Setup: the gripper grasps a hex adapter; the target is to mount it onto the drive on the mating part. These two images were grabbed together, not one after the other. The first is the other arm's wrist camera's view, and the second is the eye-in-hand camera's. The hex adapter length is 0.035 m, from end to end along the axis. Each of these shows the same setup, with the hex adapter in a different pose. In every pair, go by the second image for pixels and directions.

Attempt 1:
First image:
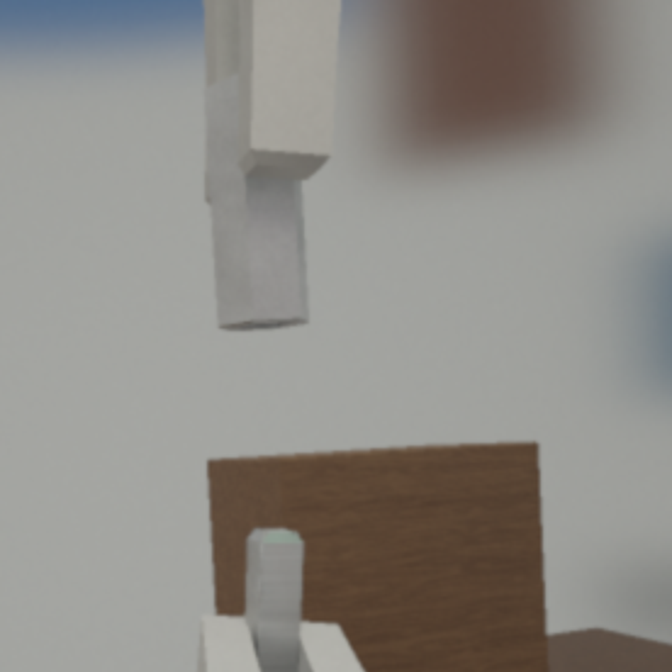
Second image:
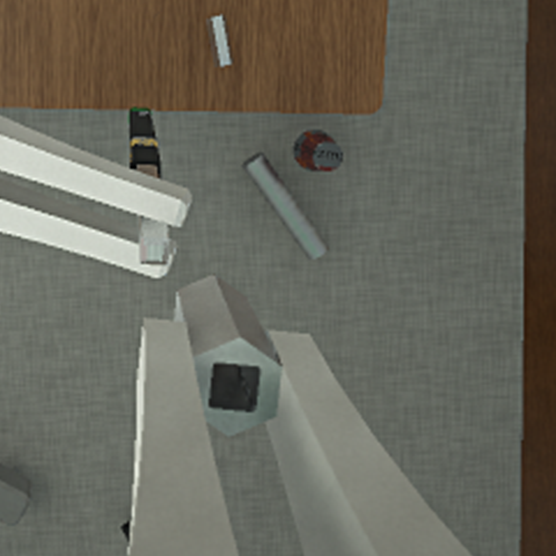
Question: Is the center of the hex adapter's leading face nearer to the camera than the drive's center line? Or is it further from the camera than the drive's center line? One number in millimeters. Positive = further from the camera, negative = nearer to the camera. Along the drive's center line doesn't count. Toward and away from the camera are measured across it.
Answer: 2.7
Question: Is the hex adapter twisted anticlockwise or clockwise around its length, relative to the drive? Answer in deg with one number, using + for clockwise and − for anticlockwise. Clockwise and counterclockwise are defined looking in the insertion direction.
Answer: 3

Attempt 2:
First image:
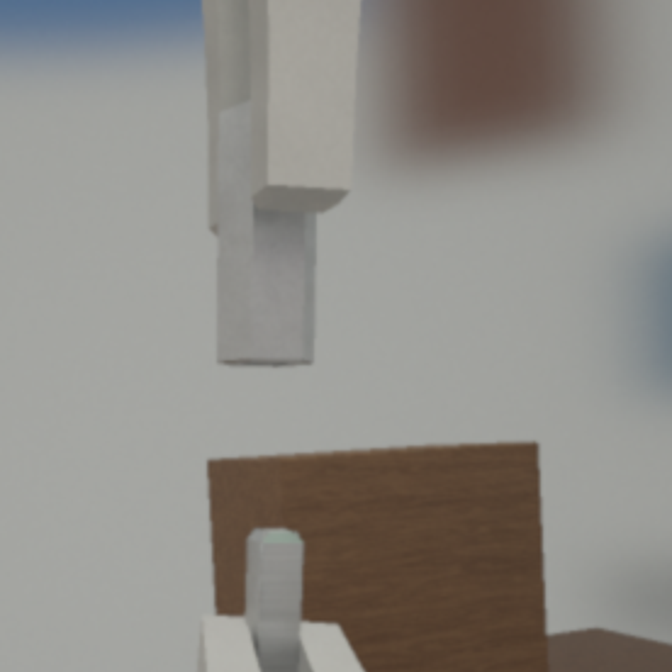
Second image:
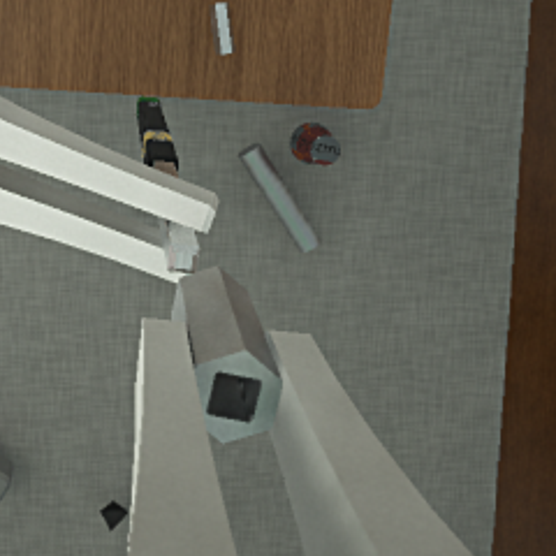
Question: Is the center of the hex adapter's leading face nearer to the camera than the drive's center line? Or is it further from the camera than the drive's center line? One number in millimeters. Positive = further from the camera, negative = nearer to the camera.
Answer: -0.5
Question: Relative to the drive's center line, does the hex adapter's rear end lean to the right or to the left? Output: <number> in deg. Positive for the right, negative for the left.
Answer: 0
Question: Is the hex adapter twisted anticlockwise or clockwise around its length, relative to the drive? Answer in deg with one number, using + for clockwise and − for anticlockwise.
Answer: 6

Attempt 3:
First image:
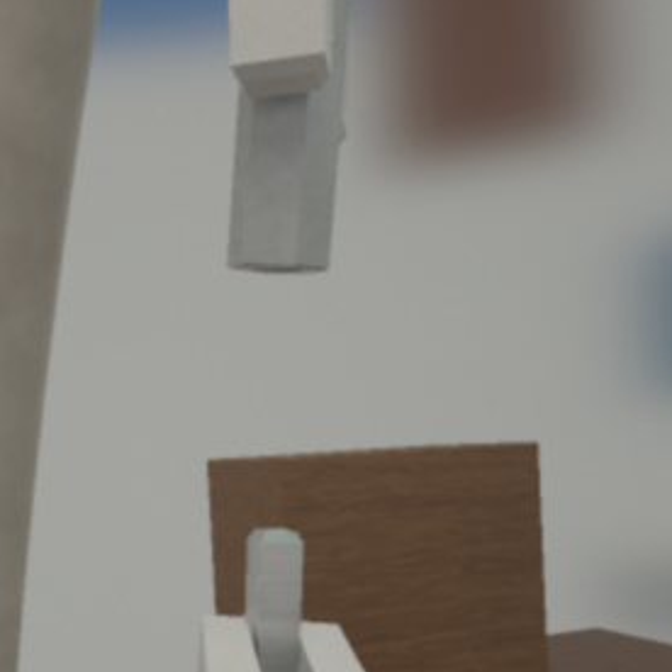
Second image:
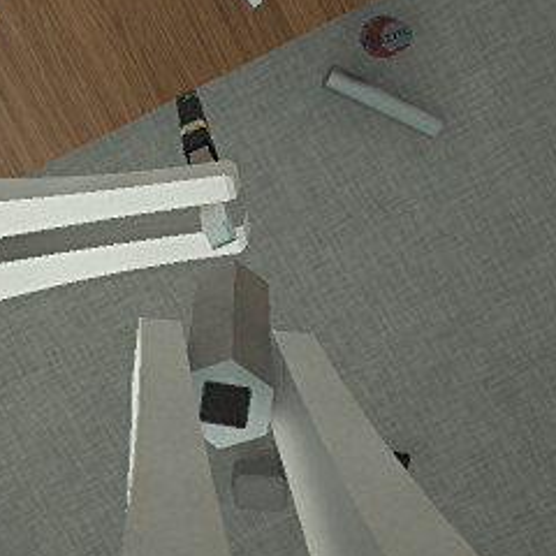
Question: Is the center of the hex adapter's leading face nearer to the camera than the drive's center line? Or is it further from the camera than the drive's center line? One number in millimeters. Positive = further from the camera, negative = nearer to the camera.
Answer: -1.1
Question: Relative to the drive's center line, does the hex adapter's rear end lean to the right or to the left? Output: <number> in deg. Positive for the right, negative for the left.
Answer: -7
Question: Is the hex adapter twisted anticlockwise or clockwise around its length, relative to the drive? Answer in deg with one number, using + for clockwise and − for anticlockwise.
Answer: 31

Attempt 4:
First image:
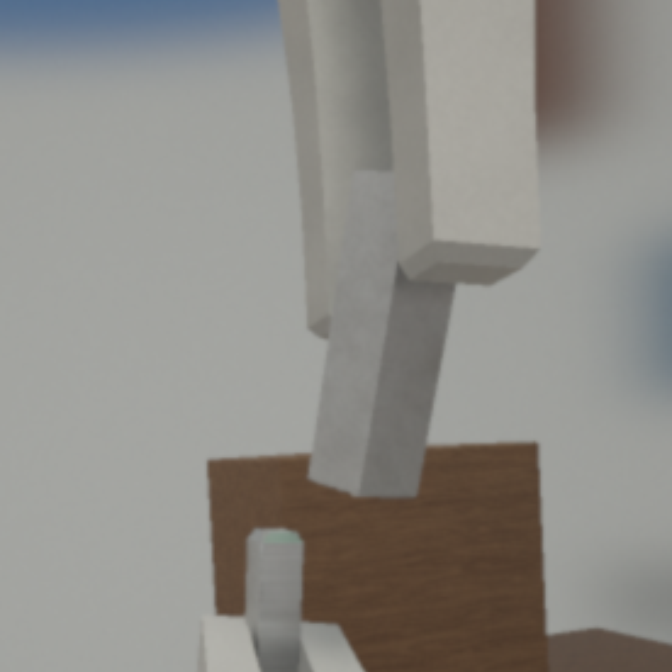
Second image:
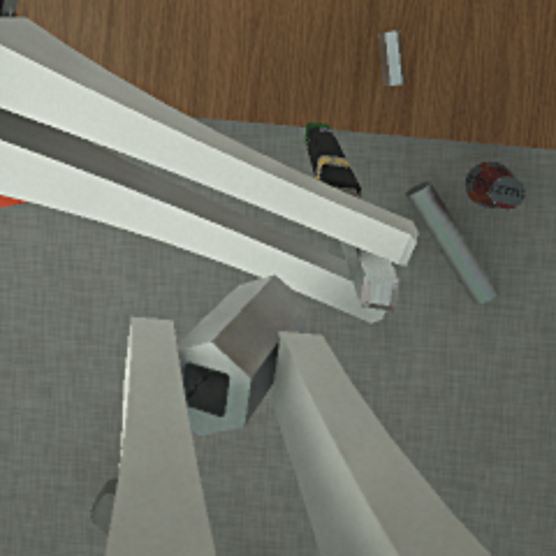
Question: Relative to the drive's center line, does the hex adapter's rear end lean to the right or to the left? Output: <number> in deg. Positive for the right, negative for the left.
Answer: -15
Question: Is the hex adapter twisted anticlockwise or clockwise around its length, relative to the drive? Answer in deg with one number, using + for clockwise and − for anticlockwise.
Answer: 0

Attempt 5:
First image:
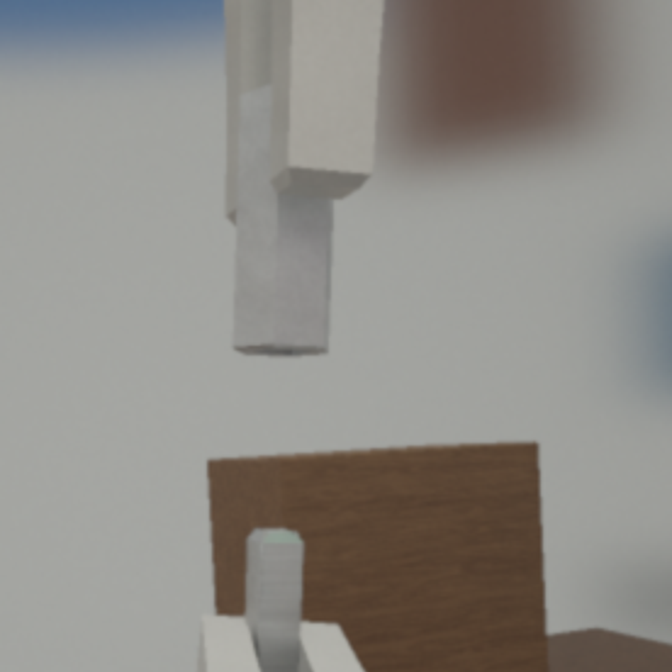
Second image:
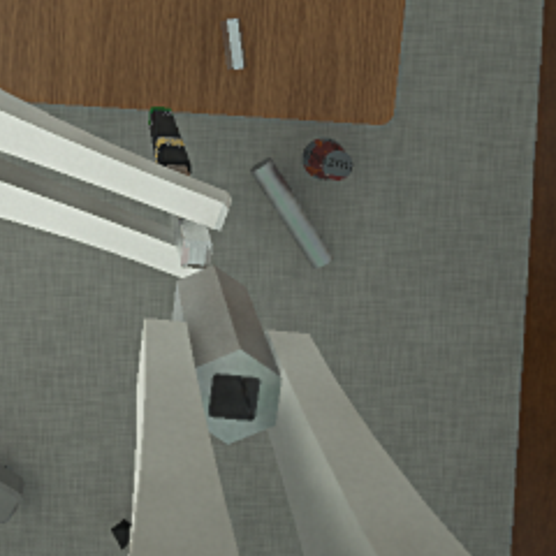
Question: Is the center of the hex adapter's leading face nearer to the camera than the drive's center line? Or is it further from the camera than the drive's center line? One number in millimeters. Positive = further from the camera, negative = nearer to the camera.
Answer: 0.0
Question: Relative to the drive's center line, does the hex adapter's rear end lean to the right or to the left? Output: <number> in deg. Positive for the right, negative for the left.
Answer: 0
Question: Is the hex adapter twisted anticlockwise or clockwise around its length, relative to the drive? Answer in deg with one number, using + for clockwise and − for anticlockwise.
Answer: 0
